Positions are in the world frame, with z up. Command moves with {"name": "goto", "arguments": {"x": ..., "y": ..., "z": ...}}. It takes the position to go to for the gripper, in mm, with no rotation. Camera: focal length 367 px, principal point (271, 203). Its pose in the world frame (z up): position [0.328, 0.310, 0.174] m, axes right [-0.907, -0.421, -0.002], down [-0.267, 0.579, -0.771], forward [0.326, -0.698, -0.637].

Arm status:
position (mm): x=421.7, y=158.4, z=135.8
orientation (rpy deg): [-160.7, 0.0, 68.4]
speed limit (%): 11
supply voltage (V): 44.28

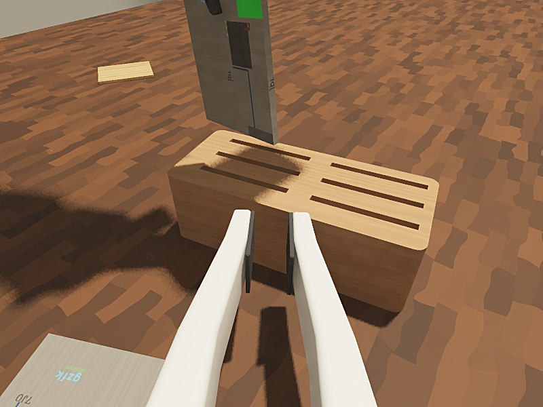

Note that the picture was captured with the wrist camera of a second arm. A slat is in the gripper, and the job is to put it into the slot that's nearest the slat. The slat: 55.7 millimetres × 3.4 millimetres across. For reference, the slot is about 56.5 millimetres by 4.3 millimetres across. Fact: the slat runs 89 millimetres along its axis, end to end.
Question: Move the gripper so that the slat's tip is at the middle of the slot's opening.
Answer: {"name": "goto", "arguments": {"x": 421.7, "y": 158.6, "z": 104.8}}
